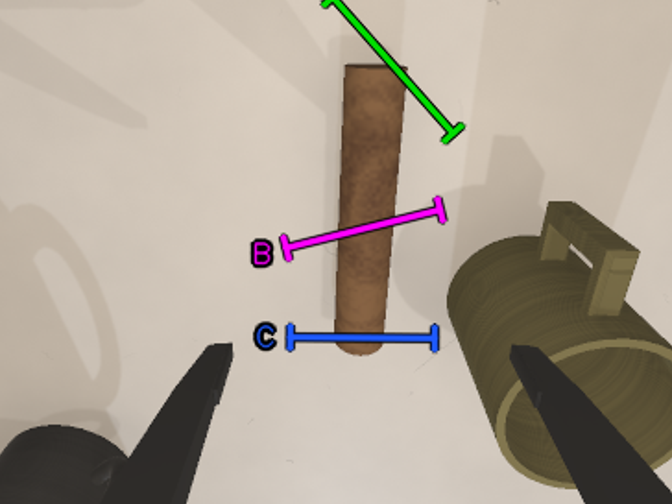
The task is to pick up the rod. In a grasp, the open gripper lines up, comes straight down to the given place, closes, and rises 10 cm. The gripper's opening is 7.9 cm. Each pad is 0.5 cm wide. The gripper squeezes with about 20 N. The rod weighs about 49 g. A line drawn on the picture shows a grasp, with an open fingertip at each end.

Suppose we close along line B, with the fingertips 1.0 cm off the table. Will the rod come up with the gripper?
Yes.
